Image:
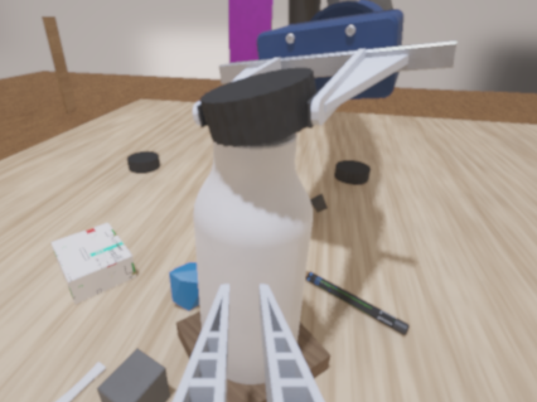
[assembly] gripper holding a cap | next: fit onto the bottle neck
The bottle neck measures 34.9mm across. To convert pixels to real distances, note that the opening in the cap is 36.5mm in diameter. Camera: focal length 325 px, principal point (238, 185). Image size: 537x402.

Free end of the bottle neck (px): (254, 132)
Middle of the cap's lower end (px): (263, 124)
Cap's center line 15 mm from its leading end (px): (255, 85)
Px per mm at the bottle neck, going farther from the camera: 0.8
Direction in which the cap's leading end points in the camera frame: [0.25, 0.86, 0.44]
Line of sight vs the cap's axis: 73°
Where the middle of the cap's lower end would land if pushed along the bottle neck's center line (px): (263, 137)
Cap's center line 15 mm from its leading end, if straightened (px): (265, 84)
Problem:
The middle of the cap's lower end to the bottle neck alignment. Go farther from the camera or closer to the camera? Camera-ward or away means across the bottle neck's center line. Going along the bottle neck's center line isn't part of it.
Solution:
Farther
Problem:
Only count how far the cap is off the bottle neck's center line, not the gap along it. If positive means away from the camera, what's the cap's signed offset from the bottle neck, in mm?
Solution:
-6.2 mm
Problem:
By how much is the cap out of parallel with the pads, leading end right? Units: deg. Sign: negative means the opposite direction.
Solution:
5
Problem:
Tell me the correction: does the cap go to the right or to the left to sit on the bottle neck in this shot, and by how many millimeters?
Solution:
To the left, 3.6 millimeters
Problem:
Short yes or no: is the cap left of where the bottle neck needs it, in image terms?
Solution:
No
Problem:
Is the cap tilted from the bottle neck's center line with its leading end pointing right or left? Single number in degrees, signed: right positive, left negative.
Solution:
14
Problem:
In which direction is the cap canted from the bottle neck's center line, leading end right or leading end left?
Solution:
Right
